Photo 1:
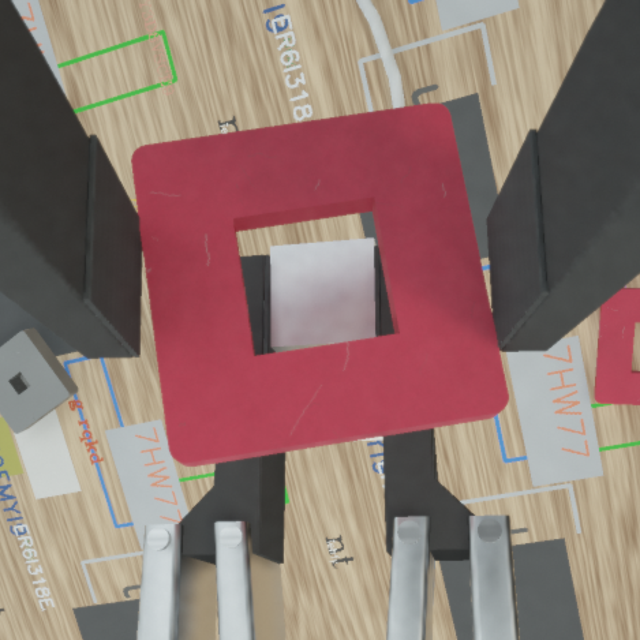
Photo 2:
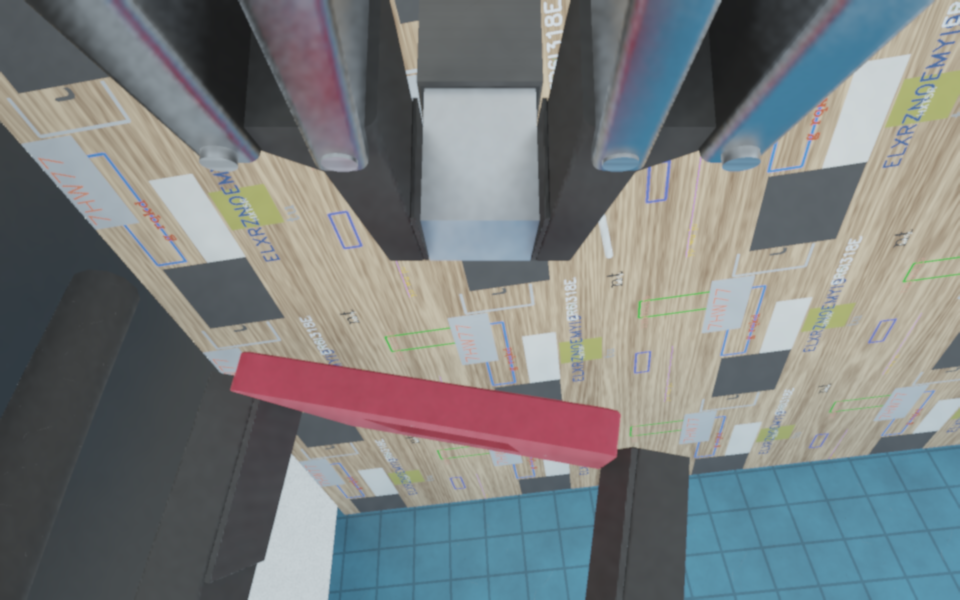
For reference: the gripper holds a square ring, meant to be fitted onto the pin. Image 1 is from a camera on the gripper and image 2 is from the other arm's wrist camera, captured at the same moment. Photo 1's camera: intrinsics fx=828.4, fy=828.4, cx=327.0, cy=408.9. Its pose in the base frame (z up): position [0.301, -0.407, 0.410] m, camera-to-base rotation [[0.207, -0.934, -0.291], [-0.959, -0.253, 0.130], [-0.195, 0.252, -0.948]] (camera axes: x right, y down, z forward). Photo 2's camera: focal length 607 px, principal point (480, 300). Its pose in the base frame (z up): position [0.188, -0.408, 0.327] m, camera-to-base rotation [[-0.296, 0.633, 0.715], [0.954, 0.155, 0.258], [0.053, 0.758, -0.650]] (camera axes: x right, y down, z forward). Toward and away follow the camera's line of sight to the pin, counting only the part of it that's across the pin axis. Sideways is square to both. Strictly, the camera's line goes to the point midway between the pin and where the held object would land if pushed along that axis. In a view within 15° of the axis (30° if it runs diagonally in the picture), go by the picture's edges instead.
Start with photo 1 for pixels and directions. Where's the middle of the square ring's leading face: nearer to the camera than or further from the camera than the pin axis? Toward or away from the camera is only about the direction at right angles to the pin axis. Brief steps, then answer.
Photo 1: leading end at (315, 286), pin at (322, 292)
Photo 2: leading end at (453, 404), pin at (479, 242)
Let g be the gap along the axis, d the offset away from photo 1's camera, and s the offset to the right in photo 1
s ≈ -0.7 mm
In photo 1 it looks 1.4 mm out along the axis: 0.36 g + 0.93 d = 1.4
In photo 2 it looks 28.8 mm out along the axis: 0.93 g + 0.32 d + 0.16 s = 28.8
Solving: g = 35.3 mm, d = -12.1 mm
Answer: nearer

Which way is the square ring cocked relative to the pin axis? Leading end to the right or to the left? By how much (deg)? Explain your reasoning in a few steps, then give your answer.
Leading end at (315, 286)
10 mm back along its center line: (315, 266)
If it were straight, that would be at (304, 266)
The difference has a component of 9.7 px to the right
At about 6.27 px/mm, that's 9.7 / 6.27 = 1.5 mm
Its tail end leans asin(1.5 / 10) = 9° that way, so its leading end points to the left
Answer: 9° left

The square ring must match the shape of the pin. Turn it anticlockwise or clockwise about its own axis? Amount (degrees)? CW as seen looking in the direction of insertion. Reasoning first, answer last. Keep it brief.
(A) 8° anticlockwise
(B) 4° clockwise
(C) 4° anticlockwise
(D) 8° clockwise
Across its leading end, its midline runs from (156, 311) to (472, 262)
Matched to the pin, that would run from (154, 289) to (475, 284)
So it's rolled about 8° anticlockwise
Answer: D

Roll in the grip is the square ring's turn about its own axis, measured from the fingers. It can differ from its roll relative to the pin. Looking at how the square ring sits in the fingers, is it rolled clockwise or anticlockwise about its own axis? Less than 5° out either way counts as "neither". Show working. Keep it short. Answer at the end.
Across its leading end, its midline runs from (156, 311) to (472, 262)
Square in the fingers, that would run from (154, 289) to (475, 284)
So it's rolled about 8° anticlockwise
Answer: anticlockwise
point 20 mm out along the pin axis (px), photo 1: (304, 259)
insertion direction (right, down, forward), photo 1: [0.17, 0.18, 0.97]
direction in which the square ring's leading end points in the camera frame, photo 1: [-0.01, 0.18, 0.98]
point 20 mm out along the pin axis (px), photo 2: (479, 334)
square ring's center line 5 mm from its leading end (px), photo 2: (448, 432)
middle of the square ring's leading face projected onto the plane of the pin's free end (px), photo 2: (455, 221)
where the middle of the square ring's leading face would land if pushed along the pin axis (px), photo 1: (345, 339)

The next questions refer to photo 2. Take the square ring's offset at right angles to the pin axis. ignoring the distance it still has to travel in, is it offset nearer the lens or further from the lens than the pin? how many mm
nearer the lens, 10.8 mm
